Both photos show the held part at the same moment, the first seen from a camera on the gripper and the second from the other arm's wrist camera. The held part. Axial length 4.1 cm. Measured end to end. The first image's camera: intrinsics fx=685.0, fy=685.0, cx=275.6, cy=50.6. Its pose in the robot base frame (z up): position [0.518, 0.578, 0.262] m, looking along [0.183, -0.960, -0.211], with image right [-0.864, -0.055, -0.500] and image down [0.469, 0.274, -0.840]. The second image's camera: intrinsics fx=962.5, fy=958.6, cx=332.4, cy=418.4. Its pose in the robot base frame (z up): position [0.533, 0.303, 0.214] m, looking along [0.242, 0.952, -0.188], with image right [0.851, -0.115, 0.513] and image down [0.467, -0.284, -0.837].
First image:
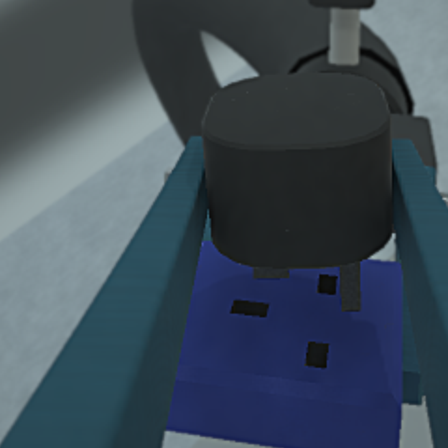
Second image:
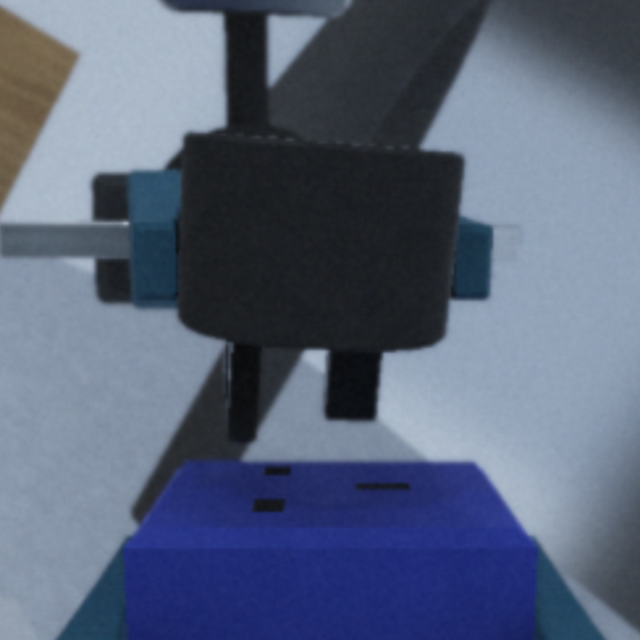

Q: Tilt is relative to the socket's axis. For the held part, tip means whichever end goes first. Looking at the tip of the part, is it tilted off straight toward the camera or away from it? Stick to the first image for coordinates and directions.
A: Toward

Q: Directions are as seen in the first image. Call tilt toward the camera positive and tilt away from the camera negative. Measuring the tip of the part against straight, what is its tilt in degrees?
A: +7°

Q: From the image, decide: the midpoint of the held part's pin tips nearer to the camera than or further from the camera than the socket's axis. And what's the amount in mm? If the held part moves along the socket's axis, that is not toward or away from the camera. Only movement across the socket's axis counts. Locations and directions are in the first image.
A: 0.0 mm

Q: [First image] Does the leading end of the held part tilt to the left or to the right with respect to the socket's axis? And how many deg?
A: Right, 3 degrees

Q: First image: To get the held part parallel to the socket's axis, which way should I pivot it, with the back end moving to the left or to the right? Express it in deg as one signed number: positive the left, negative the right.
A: -3

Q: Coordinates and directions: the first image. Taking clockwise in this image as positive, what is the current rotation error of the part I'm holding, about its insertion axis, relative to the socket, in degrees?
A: -8°

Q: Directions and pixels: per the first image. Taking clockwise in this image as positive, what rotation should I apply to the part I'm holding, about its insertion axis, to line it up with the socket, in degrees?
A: +8°
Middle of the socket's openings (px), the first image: (281, 312)
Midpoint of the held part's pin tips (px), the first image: (305, 274)
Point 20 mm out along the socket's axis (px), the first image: (281, 241)
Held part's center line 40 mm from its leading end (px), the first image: (296, 107)
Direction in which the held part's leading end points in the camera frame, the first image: [0.06, 0.96, 0.27]
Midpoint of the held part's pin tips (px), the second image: (300, 416)
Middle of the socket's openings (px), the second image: (334, 486)
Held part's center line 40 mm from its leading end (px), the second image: (319, 146)
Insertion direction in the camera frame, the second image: [0.00, 0.98, 0.18]
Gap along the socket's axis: 11.2 mm
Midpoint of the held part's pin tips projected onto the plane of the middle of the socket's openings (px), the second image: (300, 487)
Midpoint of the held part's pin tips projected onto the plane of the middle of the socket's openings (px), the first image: (304, 312)

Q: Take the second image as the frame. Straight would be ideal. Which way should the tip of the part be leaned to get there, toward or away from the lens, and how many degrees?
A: Toward the lens, 6°

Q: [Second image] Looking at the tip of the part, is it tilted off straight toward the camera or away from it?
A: Away

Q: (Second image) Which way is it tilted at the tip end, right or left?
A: left
